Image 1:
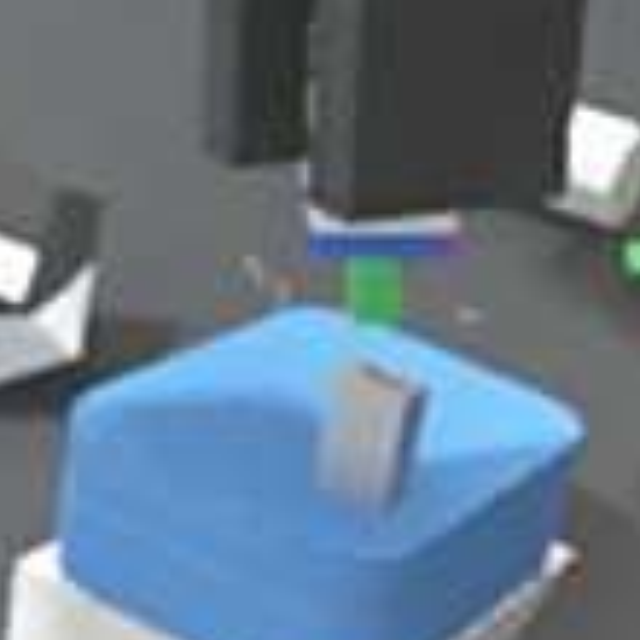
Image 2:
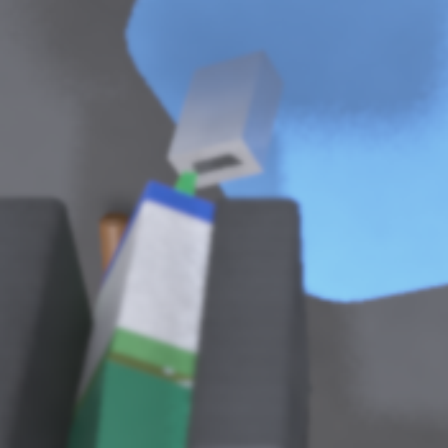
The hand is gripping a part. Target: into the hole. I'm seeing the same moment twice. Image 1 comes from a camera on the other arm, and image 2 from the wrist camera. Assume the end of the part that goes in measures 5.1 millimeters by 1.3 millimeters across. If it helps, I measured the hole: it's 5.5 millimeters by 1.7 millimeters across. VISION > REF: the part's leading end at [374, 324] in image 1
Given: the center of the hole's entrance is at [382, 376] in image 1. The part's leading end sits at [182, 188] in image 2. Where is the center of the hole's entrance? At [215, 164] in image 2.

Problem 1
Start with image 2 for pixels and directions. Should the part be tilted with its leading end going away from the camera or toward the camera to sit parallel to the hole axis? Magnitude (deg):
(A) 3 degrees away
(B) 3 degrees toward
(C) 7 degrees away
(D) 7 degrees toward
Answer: D

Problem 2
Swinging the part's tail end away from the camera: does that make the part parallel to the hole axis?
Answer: Yes

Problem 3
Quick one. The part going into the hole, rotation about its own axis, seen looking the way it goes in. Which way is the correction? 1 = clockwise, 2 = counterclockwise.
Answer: 1

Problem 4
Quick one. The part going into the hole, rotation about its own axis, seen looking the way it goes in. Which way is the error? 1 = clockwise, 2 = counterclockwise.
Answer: 2

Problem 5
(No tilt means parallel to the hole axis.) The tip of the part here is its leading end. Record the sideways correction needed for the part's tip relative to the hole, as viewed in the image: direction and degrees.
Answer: Right, 3°

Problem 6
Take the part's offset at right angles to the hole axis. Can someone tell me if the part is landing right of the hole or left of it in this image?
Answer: It's landing left of it.

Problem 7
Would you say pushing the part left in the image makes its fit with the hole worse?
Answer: Yes

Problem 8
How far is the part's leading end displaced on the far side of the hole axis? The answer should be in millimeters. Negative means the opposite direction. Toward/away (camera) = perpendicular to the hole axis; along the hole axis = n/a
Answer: -2.8
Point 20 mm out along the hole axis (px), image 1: [420, 188]
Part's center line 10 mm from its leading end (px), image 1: [380, 225]
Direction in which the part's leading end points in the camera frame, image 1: [-0.10, 0.90, 0.42]
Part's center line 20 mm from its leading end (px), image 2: [151, 345]
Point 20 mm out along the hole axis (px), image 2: [172, 322]
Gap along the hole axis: 6.8 mm
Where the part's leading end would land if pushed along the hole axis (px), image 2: [196, 138]
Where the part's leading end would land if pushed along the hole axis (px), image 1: [362, 387]
